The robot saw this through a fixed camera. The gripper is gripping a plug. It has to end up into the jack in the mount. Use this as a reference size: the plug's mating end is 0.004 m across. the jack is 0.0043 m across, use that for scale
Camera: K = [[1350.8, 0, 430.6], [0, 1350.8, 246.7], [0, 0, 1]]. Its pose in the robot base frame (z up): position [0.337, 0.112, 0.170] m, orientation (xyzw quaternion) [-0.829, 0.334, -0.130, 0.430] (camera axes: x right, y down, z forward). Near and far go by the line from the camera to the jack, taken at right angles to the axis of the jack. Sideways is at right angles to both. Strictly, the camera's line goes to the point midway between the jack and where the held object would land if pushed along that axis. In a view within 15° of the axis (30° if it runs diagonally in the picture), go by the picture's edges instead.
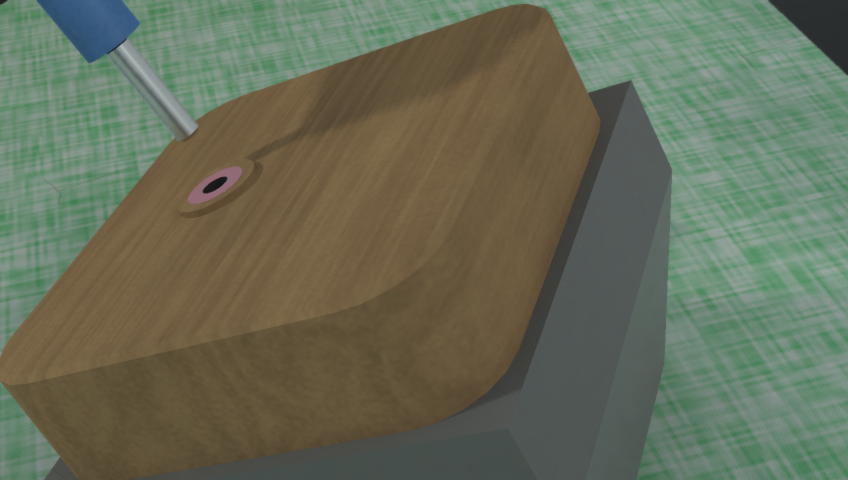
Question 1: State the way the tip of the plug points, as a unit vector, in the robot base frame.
[0.28, -0.44, -0.85]

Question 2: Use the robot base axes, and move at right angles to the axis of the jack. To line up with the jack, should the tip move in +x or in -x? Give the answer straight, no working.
-x

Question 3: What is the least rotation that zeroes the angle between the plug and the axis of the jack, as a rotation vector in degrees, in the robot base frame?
[7, 5, 0]

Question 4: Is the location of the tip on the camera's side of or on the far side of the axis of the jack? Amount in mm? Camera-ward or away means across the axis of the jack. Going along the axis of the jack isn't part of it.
Far side, 7 mm

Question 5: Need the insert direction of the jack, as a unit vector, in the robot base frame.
[0.21, -0.34, -0.92]

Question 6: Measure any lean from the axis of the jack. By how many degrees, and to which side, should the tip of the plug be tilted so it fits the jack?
7° to the left

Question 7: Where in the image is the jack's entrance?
(215, 185)

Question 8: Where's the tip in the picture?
(190, 136)

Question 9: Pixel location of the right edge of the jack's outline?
(227, 177)

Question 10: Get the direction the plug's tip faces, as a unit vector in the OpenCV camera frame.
[0.56, 0.74, 0.37]

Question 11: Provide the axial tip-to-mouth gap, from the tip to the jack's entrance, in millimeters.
6 mm

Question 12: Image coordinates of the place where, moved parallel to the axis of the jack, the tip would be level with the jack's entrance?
(211, 169)
